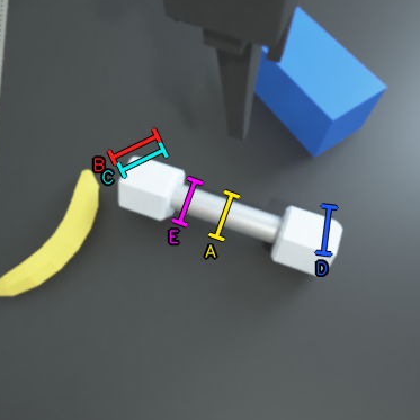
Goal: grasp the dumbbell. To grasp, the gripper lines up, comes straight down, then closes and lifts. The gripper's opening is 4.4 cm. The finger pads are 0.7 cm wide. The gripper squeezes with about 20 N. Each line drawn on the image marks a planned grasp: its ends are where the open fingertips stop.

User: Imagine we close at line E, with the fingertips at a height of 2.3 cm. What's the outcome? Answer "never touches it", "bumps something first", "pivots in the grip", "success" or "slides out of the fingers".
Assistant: pivots in the grip
